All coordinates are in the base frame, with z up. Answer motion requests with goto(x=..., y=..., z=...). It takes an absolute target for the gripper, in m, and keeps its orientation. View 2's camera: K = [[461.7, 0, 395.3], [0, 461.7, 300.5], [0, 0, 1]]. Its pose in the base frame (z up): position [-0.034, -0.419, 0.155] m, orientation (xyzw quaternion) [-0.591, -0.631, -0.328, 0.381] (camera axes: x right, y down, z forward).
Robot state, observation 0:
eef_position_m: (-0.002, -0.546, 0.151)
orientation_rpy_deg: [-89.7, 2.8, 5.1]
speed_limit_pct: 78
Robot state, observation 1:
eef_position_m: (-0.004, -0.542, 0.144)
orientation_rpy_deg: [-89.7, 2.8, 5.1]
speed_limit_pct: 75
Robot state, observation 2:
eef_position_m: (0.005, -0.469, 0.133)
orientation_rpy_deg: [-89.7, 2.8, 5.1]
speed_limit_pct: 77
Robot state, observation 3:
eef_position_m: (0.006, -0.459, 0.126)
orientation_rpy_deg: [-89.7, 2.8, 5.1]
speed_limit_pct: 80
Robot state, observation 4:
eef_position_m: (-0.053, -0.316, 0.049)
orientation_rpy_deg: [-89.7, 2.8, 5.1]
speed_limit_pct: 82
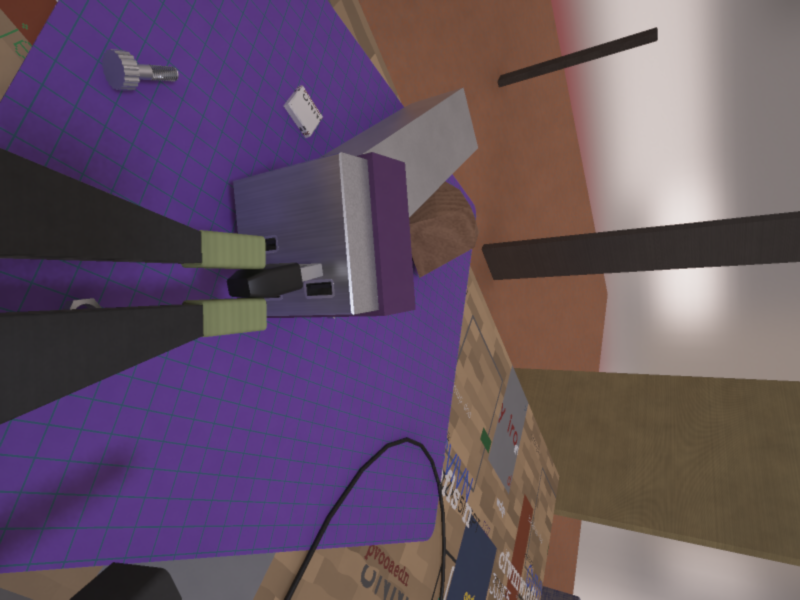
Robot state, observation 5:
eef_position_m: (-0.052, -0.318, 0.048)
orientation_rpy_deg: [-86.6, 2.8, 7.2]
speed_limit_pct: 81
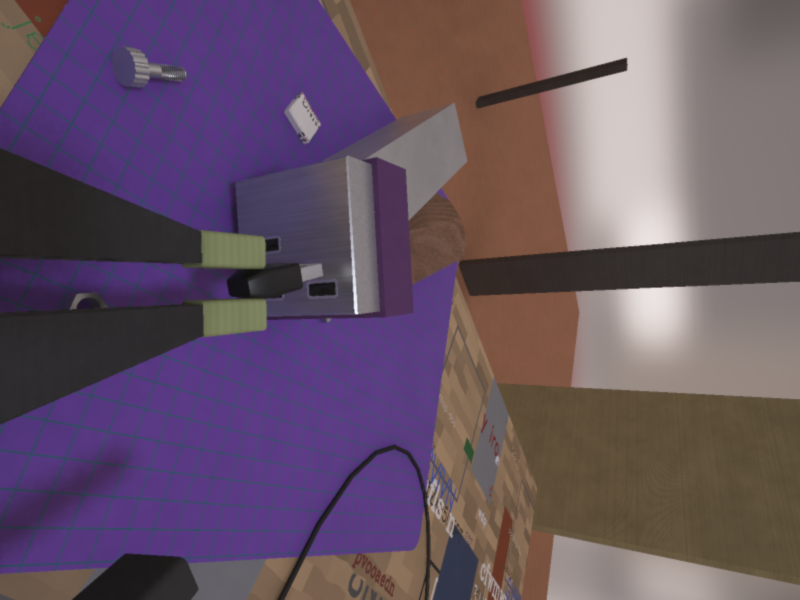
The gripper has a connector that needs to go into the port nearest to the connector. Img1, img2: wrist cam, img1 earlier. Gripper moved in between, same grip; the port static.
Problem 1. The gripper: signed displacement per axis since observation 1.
(-0.048, 0.224, -0.096)
